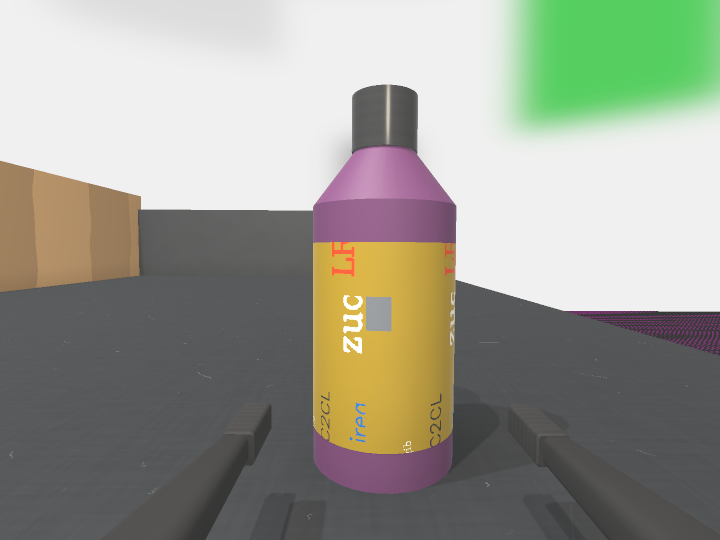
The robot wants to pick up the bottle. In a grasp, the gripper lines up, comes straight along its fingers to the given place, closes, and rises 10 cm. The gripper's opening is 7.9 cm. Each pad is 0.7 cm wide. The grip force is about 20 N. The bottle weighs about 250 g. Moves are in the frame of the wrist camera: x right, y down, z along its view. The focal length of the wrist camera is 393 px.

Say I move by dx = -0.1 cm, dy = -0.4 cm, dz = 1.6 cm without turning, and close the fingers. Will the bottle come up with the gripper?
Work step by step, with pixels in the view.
Open fingertips: [279, 391] and [490, 392]
Their height above the table: 3.6 cm
Way in: clear.
The fingers overlap it by 0.5 cm from their tips.
They meet a corner or a slope.
That's too steep for friction to hold.
Answer: No
